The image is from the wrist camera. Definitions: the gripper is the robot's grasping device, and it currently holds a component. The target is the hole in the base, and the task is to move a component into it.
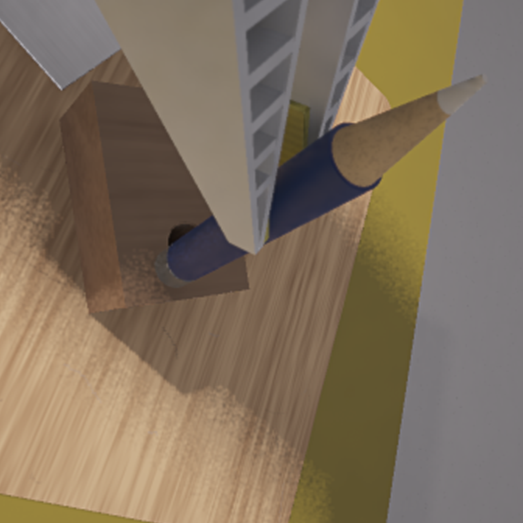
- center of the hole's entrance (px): (188, 243)
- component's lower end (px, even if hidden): (173, 268)
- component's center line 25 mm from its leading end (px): (205, 249)
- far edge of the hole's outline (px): (205, 239)
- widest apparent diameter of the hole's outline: 42 px
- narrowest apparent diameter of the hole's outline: 36 px
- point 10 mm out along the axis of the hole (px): (202, 239)
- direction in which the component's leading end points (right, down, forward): [-0.55, 0.19, 0.81]
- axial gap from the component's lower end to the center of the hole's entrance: 3.7 mm
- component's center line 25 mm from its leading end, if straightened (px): (212, 258)
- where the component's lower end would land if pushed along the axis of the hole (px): (168, 269)
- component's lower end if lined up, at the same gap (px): (193, 242)
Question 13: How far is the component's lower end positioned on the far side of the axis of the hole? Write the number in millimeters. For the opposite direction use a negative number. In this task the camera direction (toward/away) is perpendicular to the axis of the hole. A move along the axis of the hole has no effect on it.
-10.3
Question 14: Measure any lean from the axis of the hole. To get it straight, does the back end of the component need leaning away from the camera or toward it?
Away from the camera
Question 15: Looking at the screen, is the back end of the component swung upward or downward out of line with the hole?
upward
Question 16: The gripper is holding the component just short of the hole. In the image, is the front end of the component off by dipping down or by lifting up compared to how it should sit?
down
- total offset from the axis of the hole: 12.3 mm
